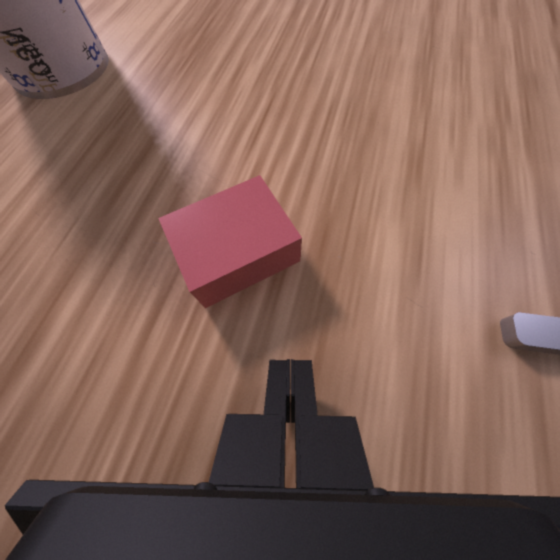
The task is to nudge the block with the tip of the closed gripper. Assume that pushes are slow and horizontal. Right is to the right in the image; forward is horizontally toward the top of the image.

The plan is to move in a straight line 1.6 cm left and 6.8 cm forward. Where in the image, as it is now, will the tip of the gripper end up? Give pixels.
(256, 230)

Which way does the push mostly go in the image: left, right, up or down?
up

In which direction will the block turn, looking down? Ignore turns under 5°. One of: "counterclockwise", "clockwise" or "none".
counterclockwise

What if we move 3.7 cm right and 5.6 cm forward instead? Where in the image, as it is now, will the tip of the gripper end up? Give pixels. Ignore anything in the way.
(367, 249)
